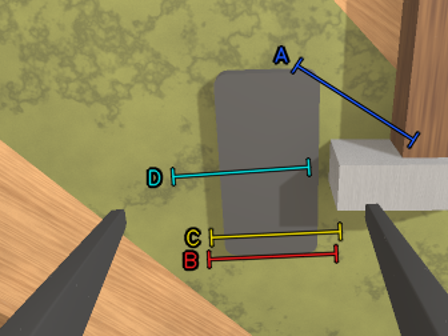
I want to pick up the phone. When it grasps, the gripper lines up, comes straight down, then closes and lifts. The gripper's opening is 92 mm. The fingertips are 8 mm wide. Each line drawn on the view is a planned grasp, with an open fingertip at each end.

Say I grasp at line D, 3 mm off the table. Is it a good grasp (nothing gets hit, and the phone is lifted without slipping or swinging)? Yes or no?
No
